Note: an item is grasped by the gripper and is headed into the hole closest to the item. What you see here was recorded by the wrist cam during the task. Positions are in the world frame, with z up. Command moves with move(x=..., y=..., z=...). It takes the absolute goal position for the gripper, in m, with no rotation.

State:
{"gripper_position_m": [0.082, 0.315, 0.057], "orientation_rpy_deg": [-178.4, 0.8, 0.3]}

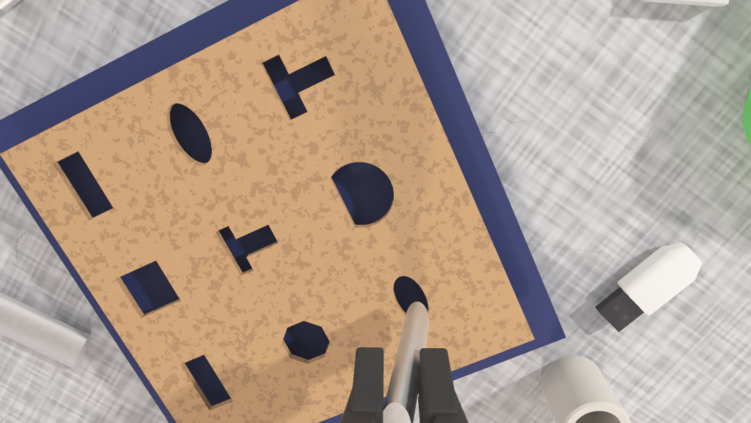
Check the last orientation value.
[-178.4, 0.8, 0.3]
